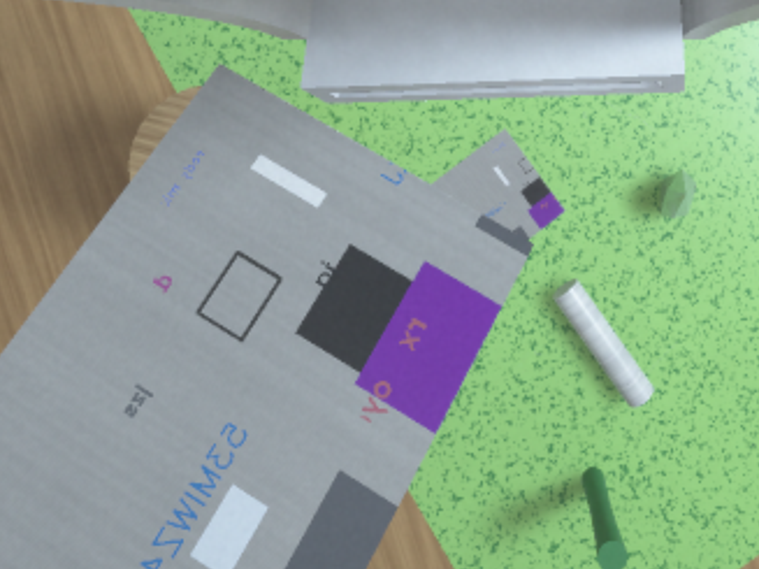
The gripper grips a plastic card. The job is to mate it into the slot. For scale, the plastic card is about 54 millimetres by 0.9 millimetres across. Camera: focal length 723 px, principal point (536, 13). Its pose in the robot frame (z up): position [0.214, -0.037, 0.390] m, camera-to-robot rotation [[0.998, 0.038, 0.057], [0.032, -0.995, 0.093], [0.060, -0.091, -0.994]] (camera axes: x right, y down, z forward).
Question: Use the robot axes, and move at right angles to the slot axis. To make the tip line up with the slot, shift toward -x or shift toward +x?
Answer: +x
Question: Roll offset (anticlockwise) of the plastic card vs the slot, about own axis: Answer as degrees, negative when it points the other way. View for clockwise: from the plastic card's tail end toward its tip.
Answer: -14
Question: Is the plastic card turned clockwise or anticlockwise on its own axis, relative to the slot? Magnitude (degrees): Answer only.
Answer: Clockwise, 14°
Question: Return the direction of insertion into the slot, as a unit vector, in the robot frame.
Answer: [0.00, 0.96, -0.28]
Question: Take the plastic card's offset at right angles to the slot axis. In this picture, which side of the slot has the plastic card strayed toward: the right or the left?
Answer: It has strayed toward the left.
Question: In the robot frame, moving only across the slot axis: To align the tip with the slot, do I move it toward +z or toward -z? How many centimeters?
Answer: -z, 0.97 cm
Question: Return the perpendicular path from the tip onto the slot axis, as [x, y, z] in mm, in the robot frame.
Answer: [16.9, -2.8, -9.7]
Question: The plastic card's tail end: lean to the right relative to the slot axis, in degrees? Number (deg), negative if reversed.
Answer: -28
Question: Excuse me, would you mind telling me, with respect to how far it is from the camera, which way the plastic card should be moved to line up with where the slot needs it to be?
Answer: Farther from the camera
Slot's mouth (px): (491, 90)
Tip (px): (373, 151)
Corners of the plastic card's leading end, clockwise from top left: (227, 67), (526, 239), (525, 239), (229, 69)
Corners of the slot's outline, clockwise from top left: (336, 93), (655, 82), (655, 86), (341, 96)
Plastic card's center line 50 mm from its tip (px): (147, 507)
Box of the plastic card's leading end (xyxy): [227, 67, 526, 239]
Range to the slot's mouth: 12.2 cm
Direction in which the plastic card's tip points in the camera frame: [0.48, -0.81, 0.34]
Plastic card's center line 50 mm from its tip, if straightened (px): (333, 563)
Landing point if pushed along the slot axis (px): (380, 69)
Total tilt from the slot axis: 28°
